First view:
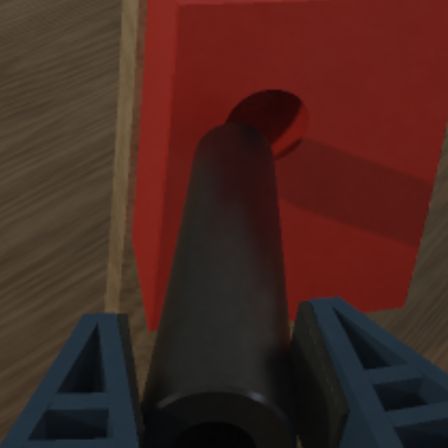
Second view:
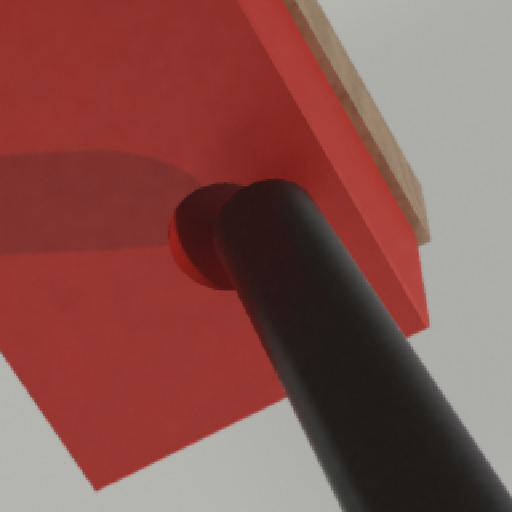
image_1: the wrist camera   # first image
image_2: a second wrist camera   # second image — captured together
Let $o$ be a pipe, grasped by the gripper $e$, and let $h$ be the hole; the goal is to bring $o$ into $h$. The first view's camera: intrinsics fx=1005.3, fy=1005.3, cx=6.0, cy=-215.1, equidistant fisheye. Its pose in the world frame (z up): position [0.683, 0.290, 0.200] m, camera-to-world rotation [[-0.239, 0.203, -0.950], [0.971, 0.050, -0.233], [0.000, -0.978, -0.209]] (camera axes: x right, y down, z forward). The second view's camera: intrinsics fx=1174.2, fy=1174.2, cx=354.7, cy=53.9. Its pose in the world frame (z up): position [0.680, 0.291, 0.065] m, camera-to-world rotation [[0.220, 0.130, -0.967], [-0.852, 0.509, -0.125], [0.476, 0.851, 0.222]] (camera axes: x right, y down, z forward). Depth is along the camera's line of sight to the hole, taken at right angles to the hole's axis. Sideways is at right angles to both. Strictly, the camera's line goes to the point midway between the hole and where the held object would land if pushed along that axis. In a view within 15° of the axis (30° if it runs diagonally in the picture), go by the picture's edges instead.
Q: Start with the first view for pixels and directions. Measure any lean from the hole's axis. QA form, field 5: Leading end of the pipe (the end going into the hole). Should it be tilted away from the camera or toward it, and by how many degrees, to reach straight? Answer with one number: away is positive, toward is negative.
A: -21°
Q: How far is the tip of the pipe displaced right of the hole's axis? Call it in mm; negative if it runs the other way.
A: -7.2
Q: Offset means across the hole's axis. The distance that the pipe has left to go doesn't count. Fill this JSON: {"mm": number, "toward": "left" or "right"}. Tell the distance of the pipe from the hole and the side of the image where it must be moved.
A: {"mm": 7.2, "toward": "right"}
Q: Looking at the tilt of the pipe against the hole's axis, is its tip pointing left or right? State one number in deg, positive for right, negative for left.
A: 5
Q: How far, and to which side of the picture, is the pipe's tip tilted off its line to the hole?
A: 5° to the right
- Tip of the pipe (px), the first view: x=233, y=161
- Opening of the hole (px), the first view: x=266, y=127
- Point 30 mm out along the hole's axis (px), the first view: x=312, y=231
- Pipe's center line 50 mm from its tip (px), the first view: x=227, y=275
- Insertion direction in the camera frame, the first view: [0.00, -0.21, 0.98]
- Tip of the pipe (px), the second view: x=266, y=227
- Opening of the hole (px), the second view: x=226, y=237
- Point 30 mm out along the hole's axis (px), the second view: x=198, y=352
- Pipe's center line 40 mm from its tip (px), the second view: x=390, y=444
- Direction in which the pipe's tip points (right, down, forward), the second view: [-0.35, -0.38, 0.86]
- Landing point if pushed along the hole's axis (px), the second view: x=270, y=203
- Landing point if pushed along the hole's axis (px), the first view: x=224, y=136
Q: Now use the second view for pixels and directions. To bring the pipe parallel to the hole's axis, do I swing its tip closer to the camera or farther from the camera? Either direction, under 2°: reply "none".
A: Farther
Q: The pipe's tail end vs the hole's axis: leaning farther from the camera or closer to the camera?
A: Farther
